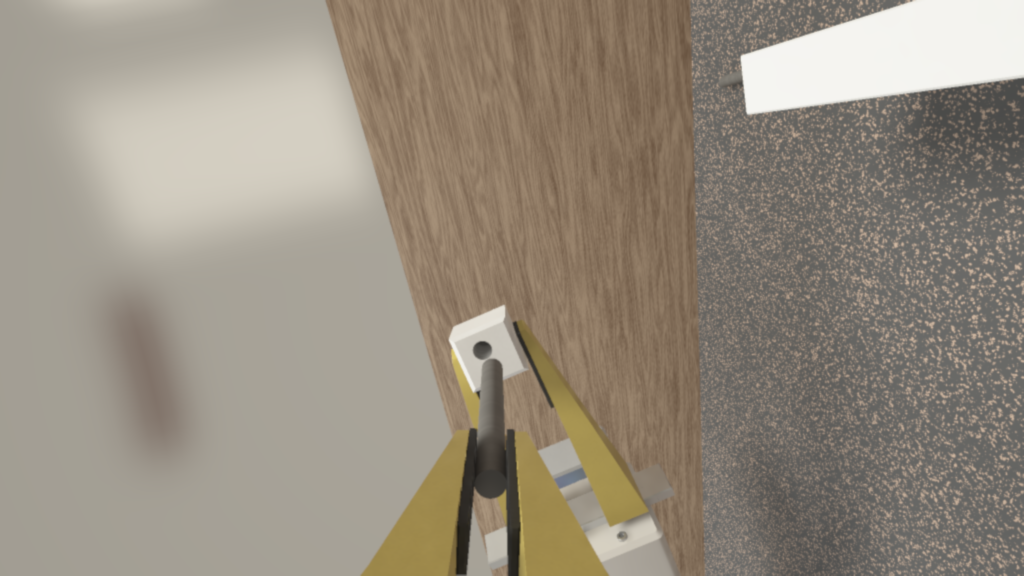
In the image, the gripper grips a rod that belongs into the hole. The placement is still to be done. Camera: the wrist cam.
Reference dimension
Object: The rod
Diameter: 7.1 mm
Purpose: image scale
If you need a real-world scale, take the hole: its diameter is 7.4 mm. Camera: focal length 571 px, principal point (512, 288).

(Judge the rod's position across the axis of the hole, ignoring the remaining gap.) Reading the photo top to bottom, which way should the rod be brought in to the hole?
Toward the top

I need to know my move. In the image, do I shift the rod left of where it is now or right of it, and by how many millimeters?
Left of it, 3.9 mm

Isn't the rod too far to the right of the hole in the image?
Yes

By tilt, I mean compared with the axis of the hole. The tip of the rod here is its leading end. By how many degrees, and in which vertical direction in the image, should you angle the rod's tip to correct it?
4° down

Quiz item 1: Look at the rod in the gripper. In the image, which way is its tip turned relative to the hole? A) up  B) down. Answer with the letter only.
A
